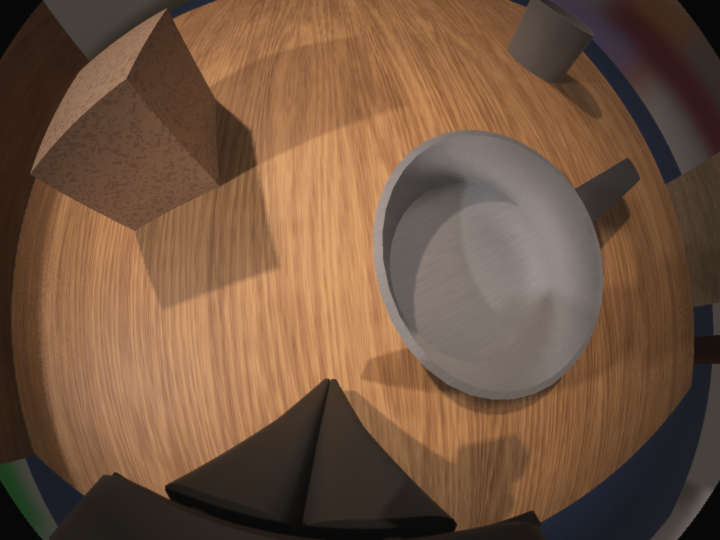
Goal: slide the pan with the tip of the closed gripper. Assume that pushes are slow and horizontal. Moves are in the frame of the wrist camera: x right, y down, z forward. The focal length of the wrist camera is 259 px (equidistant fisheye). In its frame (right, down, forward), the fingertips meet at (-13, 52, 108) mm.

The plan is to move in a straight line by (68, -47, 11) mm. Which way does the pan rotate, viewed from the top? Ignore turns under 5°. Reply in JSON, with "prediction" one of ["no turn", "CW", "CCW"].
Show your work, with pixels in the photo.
The push goes from (330, 386) to (473, 280).
In the photo, it goes mostly right.
The center of mass is at (506, 253).
The push's line passes through the center of mass.
Pushing right, through the center of mass, slides it with almost no turn.
Answer: {"prediction": "no turn"}
